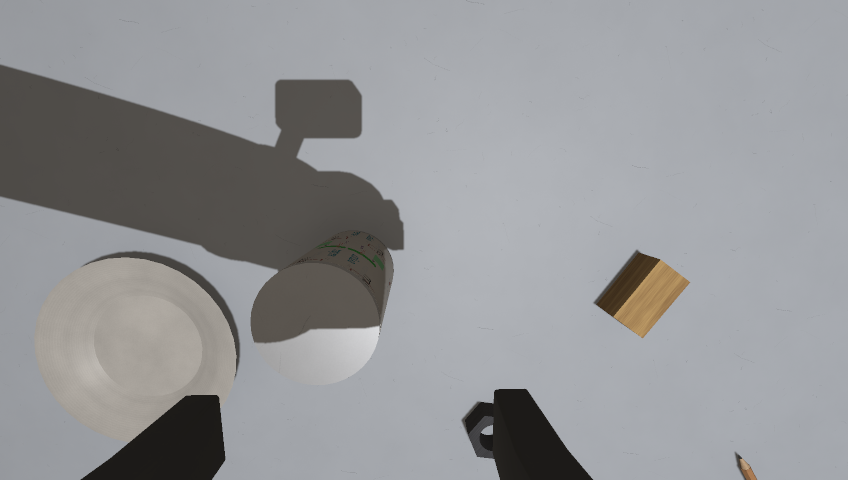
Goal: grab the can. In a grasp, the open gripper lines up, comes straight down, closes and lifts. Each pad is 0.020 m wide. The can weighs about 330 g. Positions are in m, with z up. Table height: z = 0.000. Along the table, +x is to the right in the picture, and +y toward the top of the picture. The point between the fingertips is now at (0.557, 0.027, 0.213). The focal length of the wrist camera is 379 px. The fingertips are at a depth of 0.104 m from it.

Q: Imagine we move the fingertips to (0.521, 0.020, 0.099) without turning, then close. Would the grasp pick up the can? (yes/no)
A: yes

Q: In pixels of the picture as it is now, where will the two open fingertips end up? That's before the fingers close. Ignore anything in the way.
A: (261, 310) and (391, 308)

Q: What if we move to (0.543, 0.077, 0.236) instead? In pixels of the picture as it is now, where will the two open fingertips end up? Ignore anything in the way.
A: (66, 271) and (451, 266)

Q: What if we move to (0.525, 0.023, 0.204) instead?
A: (130, 422) and (380, 417)

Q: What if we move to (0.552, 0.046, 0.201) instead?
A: (221, 342) and (471, 338)

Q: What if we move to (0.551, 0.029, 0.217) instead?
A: (194, 432) and (476, 426)

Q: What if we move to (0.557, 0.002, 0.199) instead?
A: (251, 470) and (482, 465)
